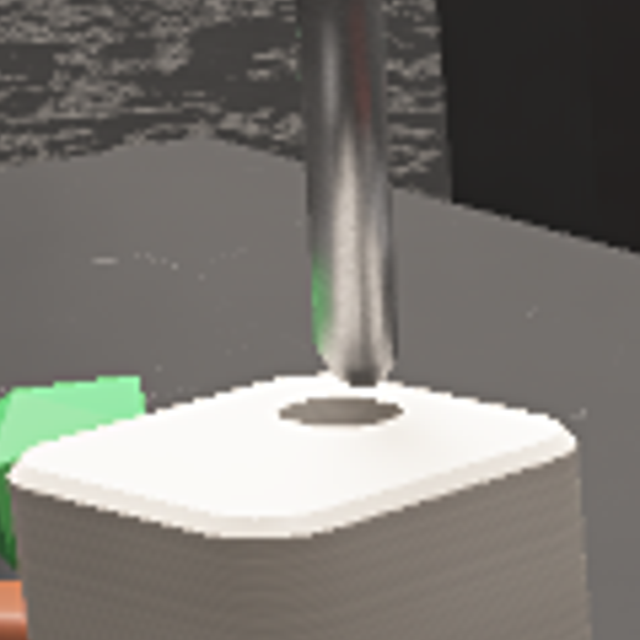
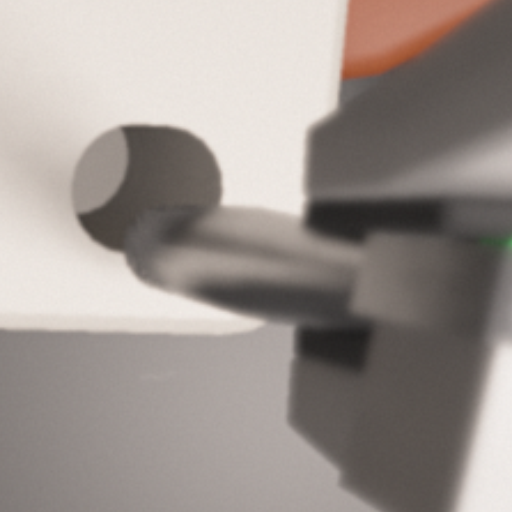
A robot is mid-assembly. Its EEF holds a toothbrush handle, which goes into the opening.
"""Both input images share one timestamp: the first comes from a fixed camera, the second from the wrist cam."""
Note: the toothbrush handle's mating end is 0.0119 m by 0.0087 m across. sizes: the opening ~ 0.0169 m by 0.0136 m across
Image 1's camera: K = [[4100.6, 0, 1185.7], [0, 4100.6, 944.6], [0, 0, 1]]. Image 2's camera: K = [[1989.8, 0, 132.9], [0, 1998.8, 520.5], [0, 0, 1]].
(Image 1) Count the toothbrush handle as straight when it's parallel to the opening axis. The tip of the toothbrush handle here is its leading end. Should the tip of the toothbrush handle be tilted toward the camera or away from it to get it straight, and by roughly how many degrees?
Toward the camera, 12°
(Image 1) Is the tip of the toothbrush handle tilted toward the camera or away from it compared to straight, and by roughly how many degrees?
Away from the camera, 12°
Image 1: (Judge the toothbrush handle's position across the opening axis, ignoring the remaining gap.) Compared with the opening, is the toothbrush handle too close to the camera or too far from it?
Too far
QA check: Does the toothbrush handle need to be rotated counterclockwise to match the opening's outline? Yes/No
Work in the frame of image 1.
Yes
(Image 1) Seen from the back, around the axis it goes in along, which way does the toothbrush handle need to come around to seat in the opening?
Counterclockwise
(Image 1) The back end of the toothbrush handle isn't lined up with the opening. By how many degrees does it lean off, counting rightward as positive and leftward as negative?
+2°
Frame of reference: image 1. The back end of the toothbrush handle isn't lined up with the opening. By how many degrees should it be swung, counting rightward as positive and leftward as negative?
-2°
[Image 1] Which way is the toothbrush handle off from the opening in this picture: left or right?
right
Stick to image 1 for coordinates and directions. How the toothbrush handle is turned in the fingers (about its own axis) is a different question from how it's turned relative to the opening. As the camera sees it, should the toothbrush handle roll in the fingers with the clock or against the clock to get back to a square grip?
against the clock
